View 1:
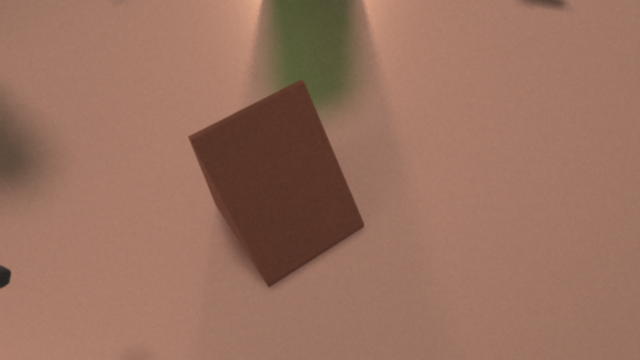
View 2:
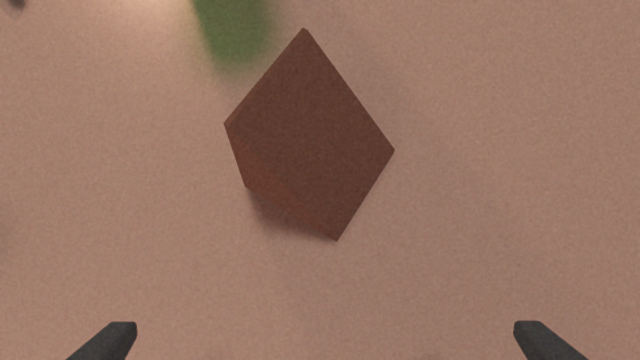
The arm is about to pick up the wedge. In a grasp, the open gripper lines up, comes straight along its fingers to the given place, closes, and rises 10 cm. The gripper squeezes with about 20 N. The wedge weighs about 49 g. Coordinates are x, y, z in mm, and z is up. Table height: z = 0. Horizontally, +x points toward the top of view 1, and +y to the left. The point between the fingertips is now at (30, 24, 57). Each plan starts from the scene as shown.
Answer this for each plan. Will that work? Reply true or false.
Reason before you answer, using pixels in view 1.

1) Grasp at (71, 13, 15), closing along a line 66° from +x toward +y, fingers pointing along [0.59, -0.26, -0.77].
Open fingertips: (131, 214) and (354, 309)
Their height above the table: 15 mm
Way in: clear.
Between the pads: nothing. They close 4 mm short of it.
Answer: false

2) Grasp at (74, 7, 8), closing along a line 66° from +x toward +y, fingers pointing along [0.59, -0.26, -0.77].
Open fingertips: (154, 214) and (371, 305)
Their height above the table: 8 mm
Way in: clear.
The fingers overlap it by 5 mm from their tips.
They meet a corner or a slope.
That's too steep for friction to hold.
Answer: false
